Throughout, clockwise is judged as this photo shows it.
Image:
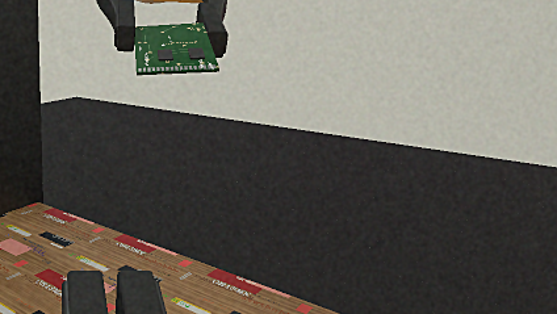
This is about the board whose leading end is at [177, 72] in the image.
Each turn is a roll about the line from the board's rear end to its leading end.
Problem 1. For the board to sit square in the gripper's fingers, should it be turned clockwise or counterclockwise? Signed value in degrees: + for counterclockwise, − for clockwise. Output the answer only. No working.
-8

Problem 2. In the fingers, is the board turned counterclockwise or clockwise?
counterclockwise
